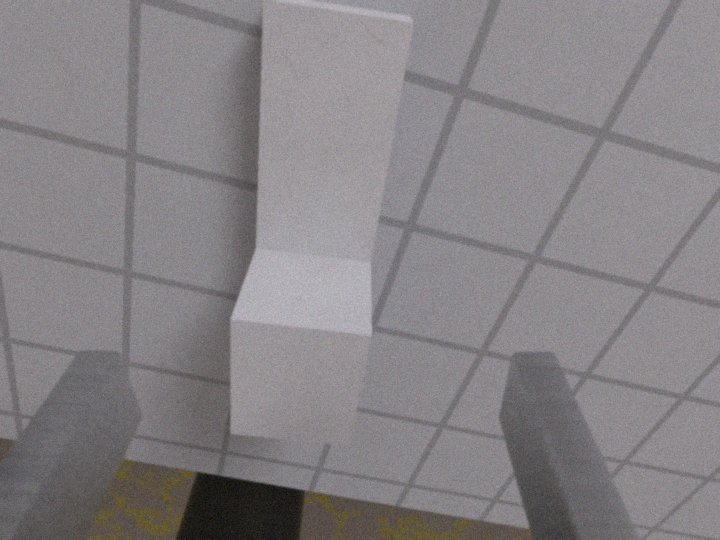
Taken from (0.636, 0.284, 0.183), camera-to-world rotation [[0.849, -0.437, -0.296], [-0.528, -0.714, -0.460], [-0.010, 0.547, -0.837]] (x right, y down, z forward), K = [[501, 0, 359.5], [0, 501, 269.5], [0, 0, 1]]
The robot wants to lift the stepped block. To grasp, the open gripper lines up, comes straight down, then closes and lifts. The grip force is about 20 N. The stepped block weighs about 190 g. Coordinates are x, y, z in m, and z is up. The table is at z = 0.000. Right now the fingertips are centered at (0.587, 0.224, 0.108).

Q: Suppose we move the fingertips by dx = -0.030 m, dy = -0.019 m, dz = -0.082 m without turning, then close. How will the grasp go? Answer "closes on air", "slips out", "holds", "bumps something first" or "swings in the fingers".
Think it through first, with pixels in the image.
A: Open fingertips: (196, 284) and (398, 284)
Their height above the table: 0.027 m
Way in: clear.
The fingers overlap it by 0.034 m from their tips.
Width at the pads: 0.046 m
Once gripped, the pads press on it head-on.
Weight: about 190 g
Center of mass: (310, 278), 0.002 m horizontally from the middle of where it's gripped
The pads can hold that.
Answer: holds
